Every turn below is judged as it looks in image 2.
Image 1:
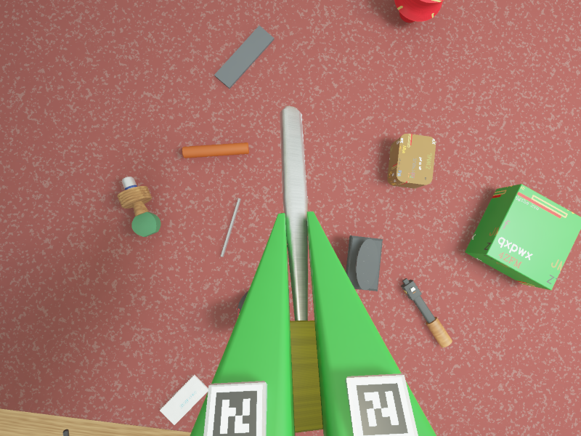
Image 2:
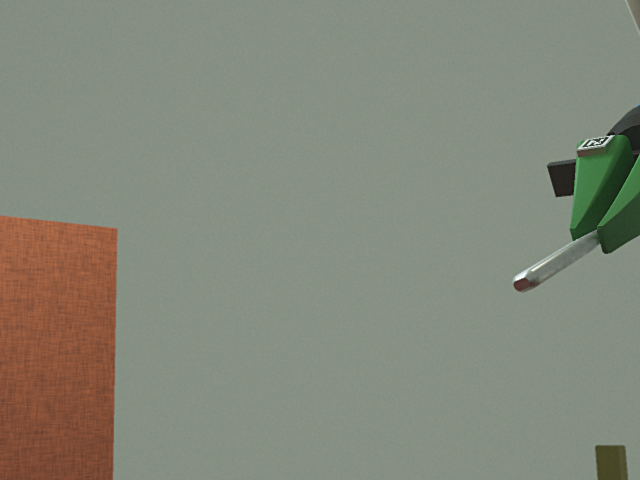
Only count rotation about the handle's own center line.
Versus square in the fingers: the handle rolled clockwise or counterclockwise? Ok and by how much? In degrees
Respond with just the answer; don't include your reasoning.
Counterclockwise, 20 deg
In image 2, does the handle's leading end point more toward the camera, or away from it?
Toward
